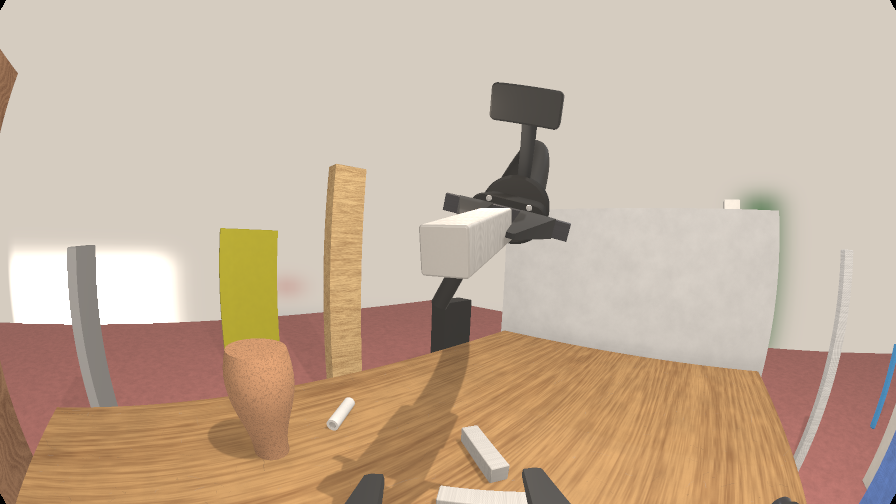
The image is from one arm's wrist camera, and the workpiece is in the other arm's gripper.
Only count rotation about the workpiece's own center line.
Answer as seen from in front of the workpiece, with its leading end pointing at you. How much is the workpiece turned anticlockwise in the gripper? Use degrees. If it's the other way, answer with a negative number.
14

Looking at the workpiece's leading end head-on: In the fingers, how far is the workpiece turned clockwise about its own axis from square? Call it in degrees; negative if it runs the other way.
-14

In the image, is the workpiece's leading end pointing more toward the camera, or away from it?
Toward
